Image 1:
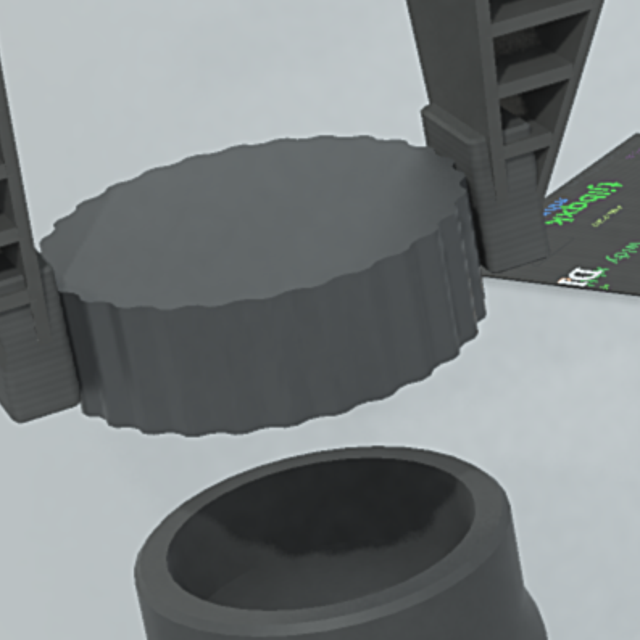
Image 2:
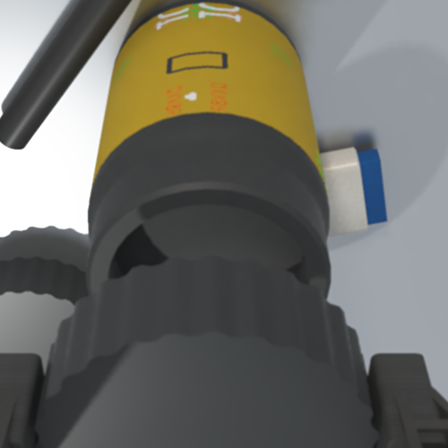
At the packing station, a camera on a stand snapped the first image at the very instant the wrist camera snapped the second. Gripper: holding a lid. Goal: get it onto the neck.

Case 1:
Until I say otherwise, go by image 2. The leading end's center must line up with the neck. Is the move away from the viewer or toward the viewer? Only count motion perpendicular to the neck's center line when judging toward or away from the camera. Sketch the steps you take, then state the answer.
Image 2: leading end at (206, 376), neck at (208, 286)
Image 1: leading end at (274, 338), neck at (320, 530)
Let g be the gap along the axis, d the offset away from image 2's camera, and s the offset to the right in image 2
s ≈ -0.5 mm
In image 2 it looks 16.5 mm out along the axis: 0.66 g + 0.75 d = 16.5
In image 1 it looks 26.1 mm out along the axis: 0.89 g - 0.43 d + 0.12 s = 26.1
Solving: g = 28.1 mm, d = -2.7 mm
So: away
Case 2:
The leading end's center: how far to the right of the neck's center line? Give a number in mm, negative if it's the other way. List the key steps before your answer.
Leading end at (206, 376), neck at (208, 286)
Gap along the axis ≈ 28.0 mm
Pushed straight on, it lands at (206, 277)
Its miss has a component of 2.5 px to the left
Scale that way ≈ 4.78 px/mm
Offset = 2.5 / 4.78 = 0.5 mm
So: -0.5
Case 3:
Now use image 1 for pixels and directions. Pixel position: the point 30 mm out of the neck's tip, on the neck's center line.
(281, 329)
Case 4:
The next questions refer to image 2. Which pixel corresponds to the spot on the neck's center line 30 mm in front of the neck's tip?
(208, 394)
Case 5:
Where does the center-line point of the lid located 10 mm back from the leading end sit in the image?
(206, 419)
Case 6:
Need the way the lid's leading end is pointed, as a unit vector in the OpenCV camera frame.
[0.00, -0.64, 0.77]
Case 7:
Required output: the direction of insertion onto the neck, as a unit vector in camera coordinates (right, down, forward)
[0.00, -0.64, 0.77]
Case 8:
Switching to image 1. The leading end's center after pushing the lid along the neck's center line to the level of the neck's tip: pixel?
(310, 524)
